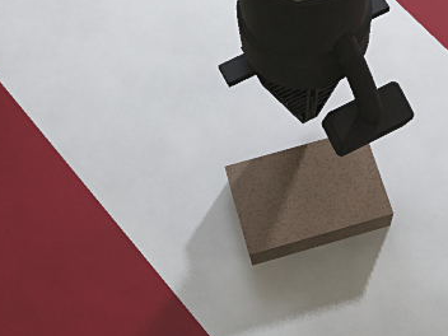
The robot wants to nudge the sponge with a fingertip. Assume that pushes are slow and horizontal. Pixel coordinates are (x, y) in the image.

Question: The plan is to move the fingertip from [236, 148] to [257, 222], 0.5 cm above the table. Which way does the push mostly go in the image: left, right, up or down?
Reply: down

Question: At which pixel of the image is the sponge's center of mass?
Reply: [308, 196]

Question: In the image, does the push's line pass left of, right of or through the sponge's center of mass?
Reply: Left of it

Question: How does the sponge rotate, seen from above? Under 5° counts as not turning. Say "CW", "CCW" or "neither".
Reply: CCW
